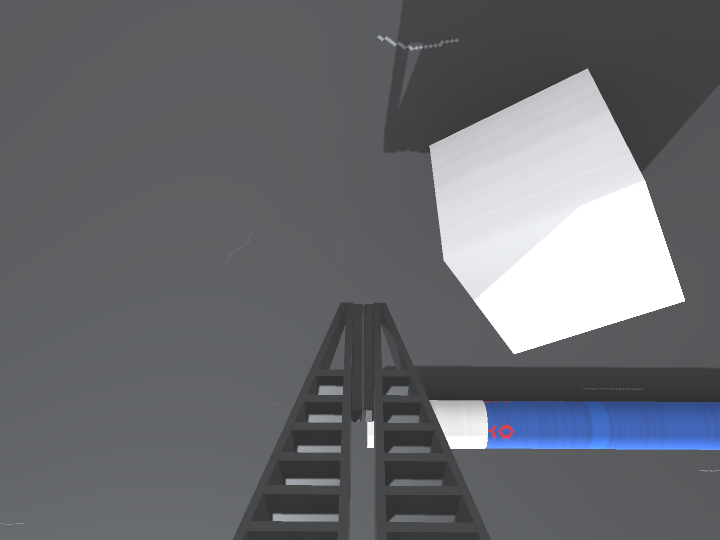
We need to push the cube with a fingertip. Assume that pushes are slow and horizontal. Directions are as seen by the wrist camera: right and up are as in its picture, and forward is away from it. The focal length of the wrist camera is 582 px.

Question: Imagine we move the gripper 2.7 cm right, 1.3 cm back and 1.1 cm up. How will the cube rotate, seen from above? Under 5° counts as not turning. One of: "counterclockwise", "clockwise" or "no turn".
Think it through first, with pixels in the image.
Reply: The push goes from (363, 310) to (493, 260).
In the image, it goes mostly right.
The center of mass is at (549, 218). Projected to the push's height, it's at (554, 235).
The push's line passes through the center of mass.
Pushing right, through the center of mass, slides it with almost no turn.
Answer: no turn

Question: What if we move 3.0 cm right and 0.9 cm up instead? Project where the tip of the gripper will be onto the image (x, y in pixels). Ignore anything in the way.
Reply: (492, 269)

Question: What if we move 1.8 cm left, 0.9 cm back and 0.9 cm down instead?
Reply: (280, 356)

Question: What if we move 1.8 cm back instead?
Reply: (363, 316)

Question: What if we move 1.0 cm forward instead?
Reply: (362, 307)
